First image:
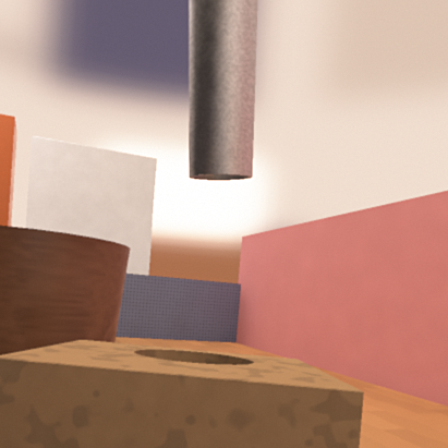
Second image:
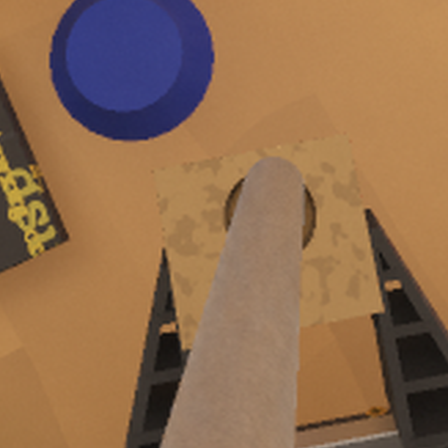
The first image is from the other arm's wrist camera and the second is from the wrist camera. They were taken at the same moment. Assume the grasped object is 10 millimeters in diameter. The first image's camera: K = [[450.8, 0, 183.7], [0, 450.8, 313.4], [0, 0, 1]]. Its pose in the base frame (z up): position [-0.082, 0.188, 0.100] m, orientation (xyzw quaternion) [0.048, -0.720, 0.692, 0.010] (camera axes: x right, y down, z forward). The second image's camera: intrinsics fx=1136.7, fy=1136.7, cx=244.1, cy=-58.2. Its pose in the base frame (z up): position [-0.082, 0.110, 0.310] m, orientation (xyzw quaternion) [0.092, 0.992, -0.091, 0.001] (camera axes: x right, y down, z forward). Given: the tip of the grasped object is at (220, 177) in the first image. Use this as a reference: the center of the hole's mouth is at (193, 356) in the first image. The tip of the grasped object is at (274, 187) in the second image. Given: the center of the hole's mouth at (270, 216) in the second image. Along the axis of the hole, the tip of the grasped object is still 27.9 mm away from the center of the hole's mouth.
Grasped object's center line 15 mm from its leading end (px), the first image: (222, 74)
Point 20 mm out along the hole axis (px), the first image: (205, 220)
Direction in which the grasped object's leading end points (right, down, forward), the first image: [0.00, 0.98, 0.19]
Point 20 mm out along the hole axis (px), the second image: (269, 217)
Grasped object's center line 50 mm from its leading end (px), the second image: (260, 268)
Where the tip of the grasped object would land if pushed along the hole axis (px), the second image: (274, 188)
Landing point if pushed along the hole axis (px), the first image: (205, 354)
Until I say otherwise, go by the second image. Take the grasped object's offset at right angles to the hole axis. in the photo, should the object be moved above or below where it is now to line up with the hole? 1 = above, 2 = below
2
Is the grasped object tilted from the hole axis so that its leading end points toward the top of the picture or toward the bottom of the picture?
Up
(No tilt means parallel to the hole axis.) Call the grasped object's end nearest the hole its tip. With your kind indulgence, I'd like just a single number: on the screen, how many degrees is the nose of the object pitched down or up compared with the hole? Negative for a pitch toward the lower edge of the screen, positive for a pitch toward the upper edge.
+12°
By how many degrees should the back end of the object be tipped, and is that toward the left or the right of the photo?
2°, toward the right.
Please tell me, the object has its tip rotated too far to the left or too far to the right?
Too far to the right.
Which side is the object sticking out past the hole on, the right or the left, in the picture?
right
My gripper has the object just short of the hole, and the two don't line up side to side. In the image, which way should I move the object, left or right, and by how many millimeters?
Left, 0.8 mm
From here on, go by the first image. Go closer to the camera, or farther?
Closer.
